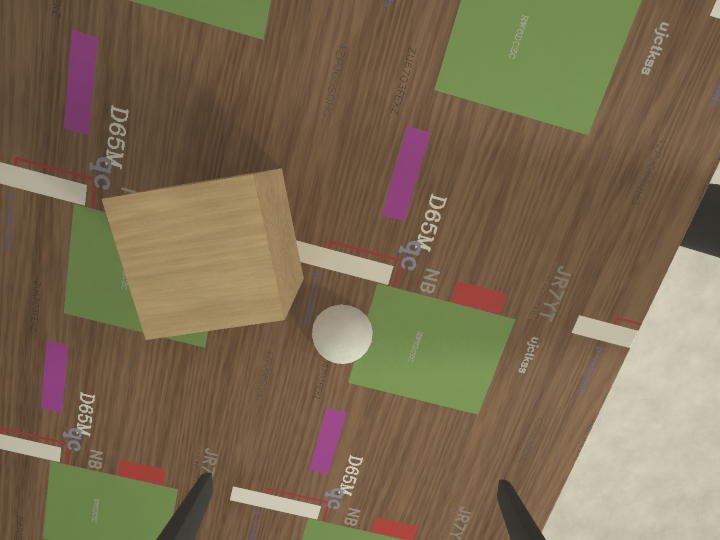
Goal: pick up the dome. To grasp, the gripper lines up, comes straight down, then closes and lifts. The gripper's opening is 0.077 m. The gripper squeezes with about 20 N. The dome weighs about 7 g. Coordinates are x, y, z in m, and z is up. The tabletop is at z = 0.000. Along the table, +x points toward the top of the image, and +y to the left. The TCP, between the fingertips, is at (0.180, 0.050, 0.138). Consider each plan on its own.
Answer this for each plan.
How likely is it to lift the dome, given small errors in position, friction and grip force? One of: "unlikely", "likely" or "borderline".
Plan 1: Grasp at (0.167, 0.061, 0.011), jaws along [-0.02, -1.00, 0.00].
borderline
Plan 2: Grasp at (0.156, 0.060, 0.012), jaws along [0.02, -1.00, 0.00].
unlikely
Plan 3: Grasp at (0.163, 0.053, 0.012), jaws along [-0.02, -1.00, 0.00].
unlikely
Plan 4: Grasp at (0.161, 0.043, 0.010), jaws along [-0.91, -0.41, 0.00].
unlikely
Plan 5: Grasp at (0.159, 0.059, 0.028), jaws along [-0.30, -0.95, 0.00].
unlikely
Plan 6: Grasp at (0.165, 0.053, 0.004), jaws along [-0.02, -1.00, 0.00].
likely
